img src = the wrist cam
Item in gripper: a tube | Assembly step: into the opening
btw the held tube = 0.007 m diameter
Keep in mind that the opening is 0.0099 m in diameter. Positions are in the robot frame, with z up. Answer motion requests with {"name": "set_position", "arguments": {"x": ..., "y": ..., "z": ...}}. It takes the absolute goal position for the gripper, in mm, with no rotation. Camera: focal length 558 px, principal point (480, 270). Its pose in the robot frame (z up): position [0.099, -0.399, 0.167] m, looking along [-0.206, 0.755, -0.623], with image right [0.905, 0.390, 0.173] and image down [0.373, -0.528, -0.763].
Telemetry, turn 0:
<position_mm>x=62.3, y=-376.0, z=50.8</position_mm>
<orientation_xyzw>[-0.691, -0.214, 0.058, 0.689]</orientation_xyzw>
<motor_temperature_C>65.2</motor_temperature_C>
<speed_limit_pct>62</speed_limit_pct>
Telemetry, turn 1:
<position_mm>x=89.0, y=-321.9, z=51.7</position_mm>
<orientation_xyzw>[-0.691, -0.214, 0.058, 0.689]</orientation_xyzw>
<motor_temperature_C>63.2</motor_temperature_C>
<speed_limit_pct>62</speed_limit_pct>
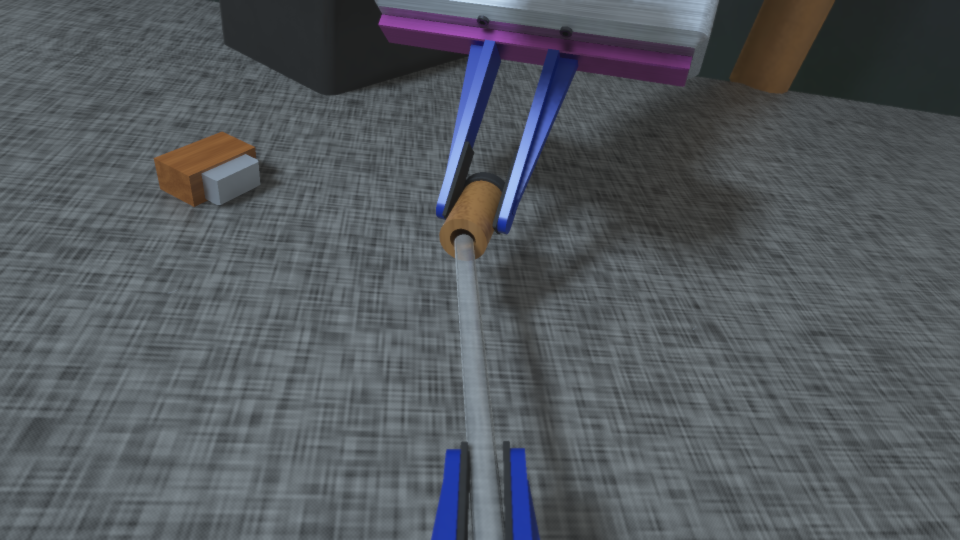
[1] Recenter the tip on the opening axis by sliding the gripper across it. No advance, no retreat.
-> {"name": "set_position", "arguments": {"x": 88.3, "y": -322.0, "z": 51.7}}
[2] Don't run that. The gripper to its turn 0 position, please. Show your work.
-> Now at x=89.0, y=-321.9, z=51.7
Move by x=-26.7, y=-54.1, z=-0.9
x: 89.0 - 26.7 = 62.3
y: -321.9 - 54.1 = -376.0
z: 51.7 - 0.9 = 50.8
So: {"name": "set_position", "arguments": {"x": 62.3, "y": -376.0, "z": 50.8}}
